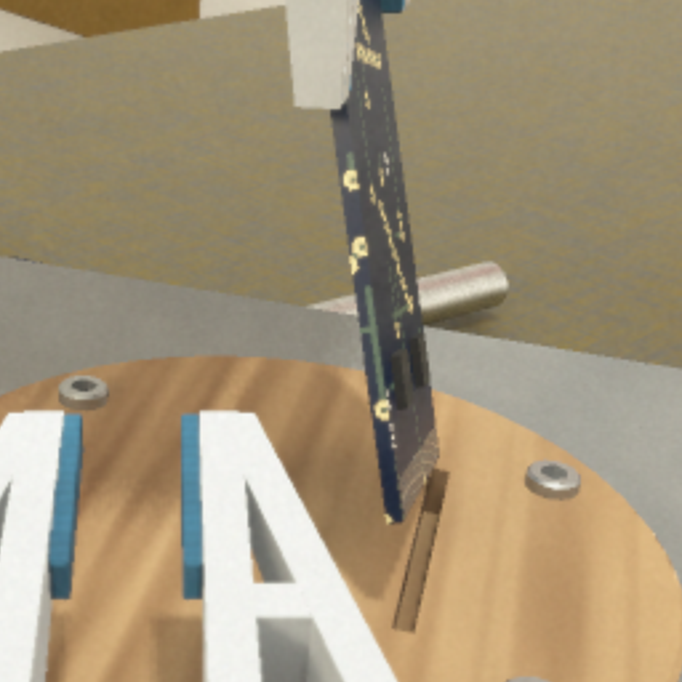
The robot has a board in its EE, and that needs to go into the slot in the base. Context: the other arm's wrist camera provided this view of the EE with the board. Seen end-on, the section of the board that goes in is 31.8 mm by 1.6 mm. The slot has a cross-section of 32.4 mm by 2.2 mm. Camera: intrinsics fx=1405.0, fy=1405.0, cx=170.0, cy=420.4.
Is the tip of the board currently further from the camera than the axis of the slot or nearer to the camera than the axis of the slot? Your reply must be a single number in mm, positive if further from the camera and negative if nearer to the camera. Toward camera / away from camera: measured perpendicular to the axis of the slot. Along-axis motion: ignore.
1
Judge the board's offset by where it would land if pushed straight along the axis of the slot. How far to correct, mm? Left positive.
-2 mm
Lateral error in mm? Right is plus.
-2 mm
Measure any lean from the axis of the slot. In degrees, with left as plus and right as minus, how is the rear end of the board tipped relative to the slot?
+16°
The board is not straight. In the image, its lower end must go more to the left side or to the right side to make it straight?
left
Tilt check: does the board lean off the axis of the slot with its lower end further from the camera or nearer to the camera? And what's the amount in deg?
18° nearer
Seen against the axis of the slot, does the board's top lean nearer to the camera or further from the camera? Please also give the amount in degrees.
18° further
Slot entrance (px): (423, 542)
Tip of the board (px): (416, 487)
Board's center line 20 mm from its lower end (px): (390, 299)
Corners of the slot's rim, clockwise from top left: (430, 467), (449, 471), (414, 633), (391, 628)
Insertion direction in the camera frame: [-0.06, 0.88, 0.48]
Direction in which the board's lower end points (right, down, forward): [0.15, 0.98, 0.13]
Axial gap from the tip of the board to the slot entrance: 6 mm
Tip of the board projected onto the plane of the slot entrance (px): (408, 533)
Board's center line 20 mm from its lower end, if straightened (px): (444, 314)
